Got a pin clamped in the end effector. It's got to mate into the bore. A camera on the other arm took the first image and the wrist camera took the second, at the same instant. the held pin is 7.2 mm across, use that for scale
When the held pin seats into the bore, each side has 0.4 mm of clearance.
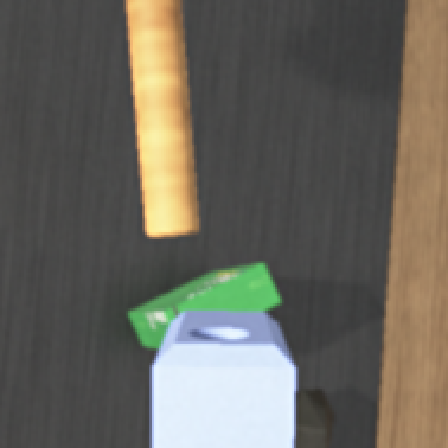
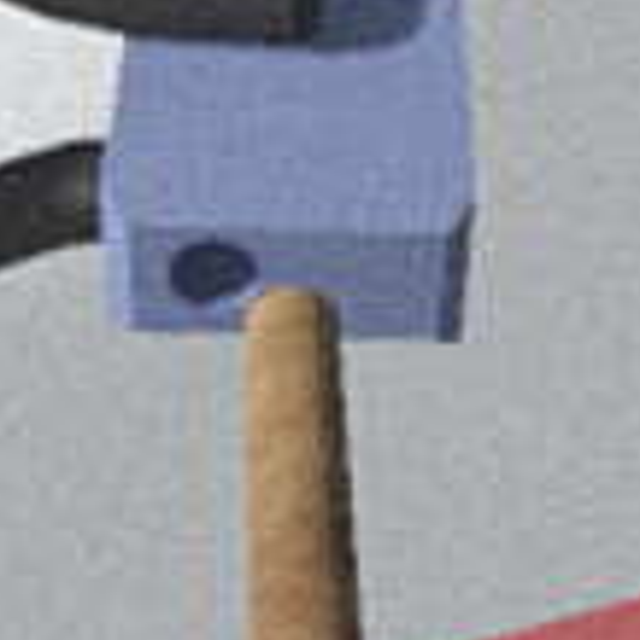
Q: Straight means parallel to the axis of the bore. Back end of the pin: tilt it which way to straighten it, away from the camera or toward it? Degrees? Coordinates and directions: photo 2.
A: Away from the camera, 5°
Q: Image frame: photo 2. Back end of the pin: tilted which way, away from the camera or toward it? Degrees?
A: Toward the camera, 5°
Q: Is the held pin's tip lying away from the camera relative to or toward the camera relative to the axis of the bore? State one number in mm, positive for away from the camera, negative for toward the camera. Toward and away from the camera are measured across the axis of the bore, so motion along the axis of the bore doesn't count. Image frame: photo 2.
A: -7
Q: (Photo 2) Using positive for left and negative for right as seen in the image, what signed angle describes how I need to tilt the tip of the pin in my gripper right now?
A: -3°
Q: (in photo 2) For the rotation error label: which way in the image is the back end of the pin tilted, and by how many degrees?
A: Right, 3°
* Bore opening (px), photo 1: [218, 333]
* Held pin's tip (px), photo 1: [173, 235]
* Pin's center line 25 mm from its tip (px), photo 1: [157, 48]
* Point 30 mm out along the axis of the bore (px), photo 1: [221, 96]
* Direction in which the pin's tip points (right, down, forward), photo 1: [0.08, 0.99, 0.07]
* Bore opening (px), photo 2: [214, 275]
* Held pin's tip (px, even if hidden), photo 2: [292, 320]
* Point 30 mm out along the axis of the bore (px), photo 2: [190, 547]
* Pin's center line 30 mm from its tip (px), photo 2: [304, 600]
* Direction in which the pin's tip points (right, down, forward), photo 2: [-0.01, -0.61, 0.79]
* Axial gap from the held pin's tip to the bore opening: 12 mm
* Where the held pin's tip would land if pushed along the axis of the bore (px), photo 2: [296, 219]
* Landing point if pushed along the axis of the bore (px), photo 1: [173, 323]
